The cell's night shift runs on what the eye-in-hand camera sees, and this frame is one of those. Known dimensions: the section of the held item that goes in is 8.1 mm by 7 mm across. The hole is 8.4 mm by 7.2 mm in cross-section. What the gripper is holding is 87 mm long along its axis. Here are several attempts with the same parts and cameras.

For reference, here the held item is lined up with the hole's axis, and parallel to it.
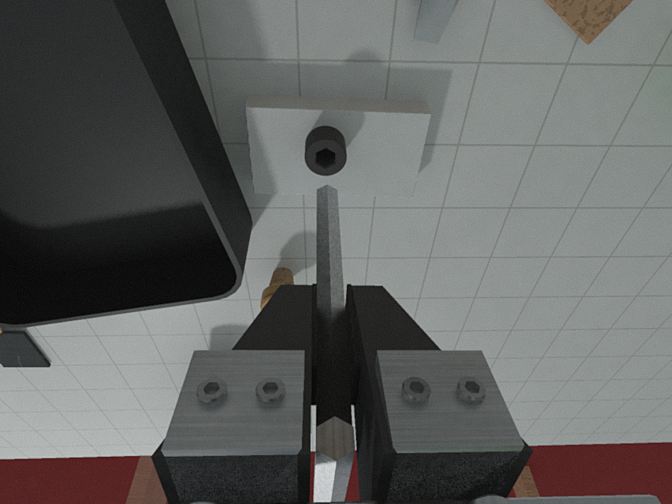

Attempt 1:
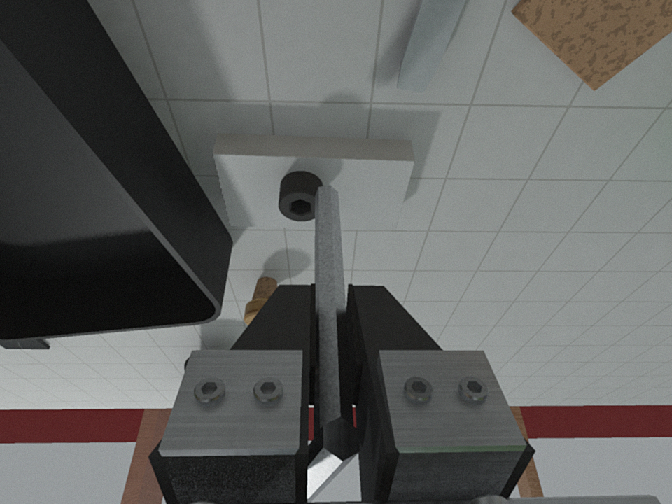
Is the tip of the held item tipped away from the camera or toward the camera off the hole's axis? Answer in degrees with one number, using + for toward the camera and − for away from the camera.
-11

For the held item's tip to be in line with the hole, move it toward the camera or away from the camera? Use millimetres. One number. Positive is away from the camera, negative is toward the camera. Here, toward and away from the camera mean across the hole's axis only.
+10

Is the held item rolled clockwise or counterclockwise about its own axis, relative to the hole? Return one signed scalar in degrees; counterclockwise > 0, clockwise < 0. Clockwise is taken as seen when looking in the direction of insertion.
-16
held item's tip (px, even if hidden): (326, 193)

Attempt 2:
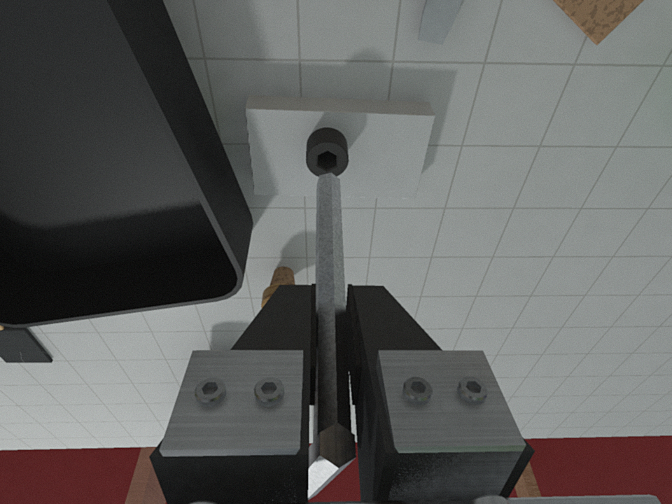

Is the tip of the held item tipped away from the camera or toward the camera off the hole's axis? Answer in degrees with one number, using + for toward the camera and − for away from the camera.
+4

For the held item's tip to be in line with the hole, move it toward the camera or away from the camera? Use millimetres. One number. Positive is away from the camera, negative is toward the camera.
+5

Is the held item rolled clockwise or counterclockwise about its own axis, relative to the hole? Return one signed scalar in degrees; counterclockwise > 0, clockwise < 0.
-12
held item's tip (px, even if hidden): (328, 181)
